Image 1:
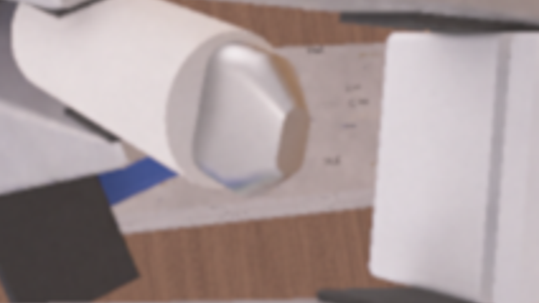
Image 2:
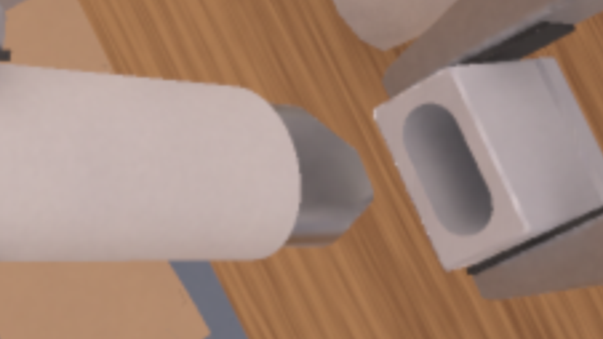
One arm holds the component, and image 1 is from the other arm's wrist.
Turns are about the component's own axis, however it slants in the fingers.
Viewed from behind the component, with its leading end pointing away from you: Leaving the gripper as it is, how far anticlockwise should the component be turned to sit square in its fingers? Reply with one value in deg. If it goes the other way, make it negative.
-31
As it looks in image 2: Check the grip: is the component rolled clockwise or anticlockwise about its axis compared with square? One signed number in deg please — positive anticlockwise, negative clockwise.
+31
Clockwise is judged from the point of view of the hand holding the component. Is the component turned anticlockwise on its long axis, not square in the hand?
Yes
